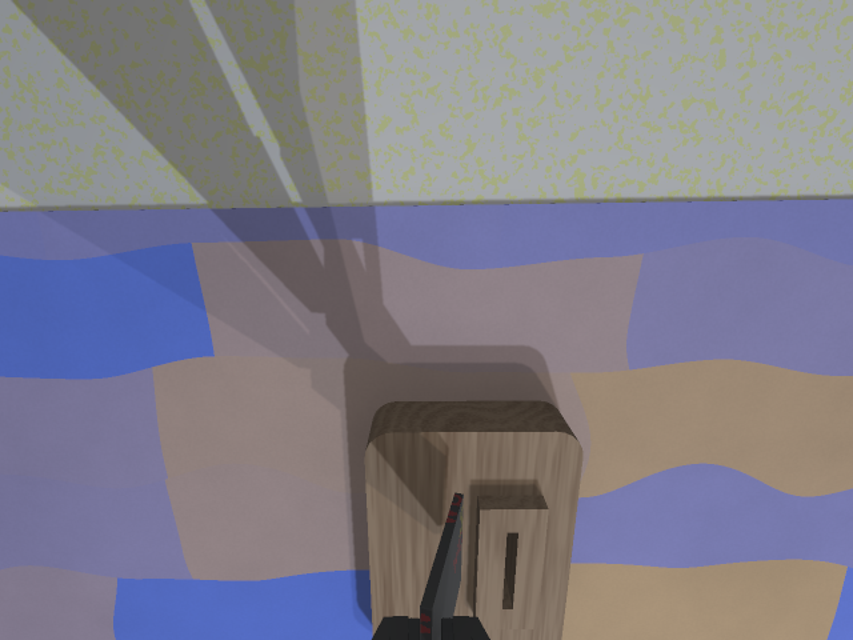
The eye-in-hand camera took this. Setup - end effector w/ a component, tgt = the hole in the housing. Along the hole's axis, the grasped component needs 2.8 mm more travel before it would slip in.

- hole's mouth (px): (510, 572)
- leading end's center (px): (458, 536)
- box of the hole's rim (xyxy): [502, 532, 518, 609]
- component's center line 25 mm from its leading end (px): (434, 630)
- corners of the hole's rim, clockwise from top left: (507, 532), (518, 532), (512, 609), (502, 609)
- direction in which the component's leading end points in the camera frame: [0.25, -0.21, 0.95]
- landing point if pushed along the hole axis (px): (457, 528)

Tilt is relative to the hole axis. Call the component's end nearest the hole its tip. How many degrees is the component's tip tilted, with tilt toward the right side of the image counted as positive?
14°

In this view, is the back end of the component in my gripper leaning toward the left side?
Yes

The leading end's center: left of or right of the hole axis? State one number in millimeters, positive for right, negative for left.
-11.2

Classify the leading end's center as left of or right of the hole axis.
left

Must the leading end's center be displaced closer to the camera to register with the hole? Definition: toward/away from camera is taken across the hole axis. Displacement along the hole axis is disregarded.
no

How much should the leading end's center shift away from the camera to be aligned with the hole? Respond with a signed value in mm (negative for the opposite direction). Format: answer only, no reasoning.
+16.2

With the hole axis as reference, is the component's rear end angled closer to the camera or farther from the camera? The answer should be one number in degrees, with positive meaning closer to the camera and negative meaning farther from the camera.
+6

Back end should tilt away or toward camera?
away
